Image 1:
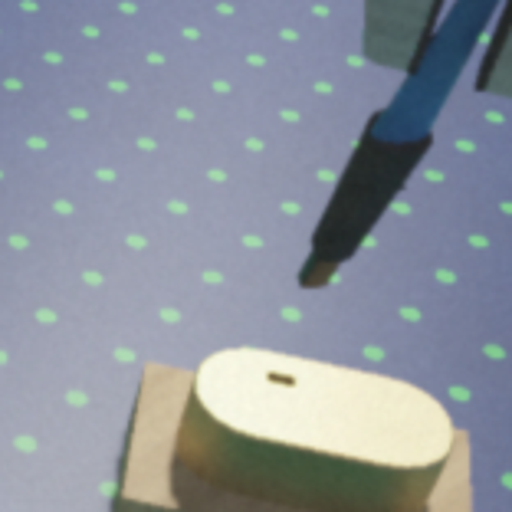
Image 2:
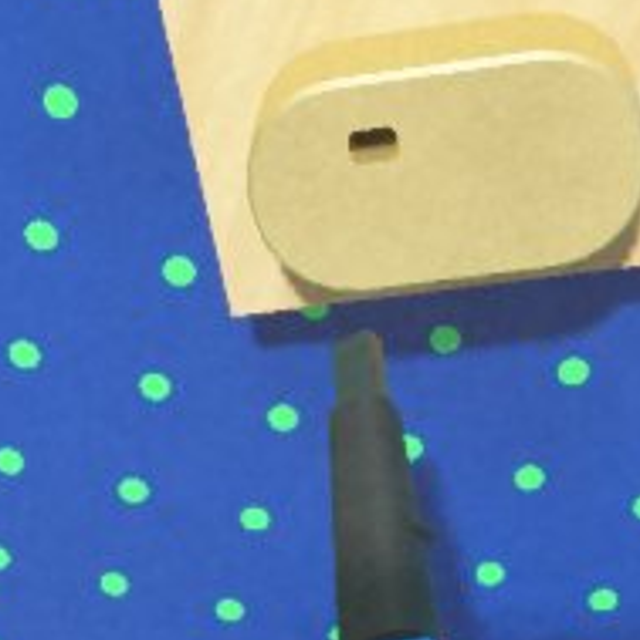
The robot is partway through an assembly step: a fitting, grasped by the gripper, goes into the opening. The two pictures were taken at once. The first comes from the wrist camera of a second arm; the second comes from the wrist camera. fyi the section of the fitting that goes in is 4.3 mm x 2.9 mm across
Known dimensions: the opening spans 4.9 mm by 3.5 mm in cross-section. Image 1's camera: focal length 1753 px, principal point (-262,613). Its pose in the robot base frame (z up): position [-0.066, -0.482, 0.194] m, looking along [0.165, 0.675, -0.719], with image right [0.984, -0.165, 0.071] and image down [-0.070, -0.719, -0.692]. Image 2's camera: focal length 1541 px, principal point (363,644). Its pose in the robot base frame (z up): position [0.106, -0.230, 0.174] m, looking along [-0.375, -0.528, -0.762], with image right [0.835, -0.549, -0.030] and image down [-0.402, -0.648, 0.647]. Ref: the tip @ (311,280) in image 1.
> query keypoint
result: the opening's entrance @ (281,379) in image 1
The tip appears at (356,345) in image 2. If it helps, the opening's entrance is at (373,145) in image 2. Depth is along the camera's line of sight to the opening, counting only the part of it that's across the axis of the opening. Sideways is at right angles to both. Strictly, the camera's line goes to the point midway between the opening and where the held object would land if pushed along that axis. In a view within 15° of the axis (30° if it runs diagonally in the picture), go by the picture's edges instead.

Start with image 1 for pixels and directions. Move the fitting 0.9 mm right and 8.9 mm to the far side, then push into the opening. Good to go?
Not yet. Swing the fitting's tail end 7 degrees left and 19 degrees to the far side, pivoting on its tip. Twist it 24 degrees clockwise, as seen from its tail end. Then make that move, and push it straight in.
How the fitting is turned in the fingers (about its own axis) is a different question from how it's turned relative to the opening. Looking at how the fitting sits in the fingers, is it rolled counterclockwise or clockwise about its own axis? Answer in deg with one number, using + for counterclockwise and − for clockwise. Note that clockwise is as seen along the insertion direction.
30
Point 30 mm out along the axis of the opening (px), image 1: (341,219)
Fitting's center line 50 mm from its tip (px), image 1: (453,41)
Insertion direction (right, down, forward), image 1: [-0.07, 0.69, 0.72]
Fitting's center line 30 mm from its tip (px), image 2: (387,620)
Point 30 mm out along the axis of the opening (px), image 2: (364,285)
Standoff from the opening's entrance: 24.3 mm
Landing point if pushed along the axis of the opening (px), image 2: (364,228)
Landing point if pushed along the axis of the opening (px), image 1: (264,408)
